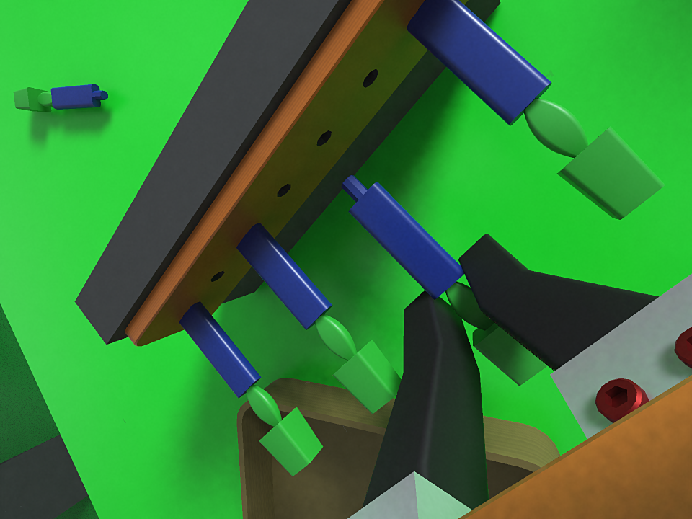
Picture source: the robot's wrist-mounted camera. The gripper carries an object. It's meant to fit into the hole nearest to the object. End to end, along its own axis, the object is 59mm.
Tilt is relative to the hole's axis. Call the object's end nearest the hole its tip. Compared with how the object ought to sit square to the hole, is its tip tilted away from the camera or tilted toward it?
Toward it
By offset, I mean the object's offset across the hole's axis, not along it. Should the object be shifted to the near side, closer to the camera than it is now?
Yes
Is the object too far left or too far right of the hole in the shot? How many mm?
Left, 3 mm
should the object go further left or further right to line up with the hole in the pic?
further right
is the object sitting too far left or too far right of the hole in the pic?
too far left
